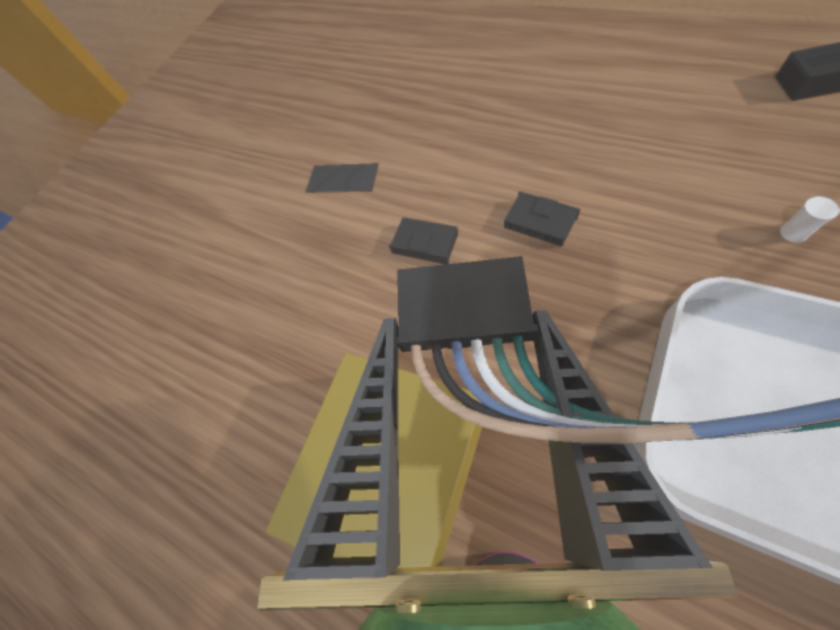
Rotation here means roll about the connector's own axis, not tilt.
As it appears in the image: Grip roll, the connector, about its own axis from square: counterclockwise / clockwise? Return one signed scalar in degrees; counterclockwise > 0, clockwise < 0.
5
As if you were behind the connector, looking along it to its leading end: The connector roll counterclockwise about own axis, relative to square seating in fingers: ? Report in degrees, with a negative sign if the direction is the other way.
5
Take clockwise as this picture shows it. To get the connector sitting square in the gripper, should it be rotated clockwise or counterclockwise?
Clockwise
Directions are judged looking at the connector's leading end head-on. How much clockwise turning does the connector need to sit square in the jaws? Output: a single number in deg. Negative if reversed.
-5
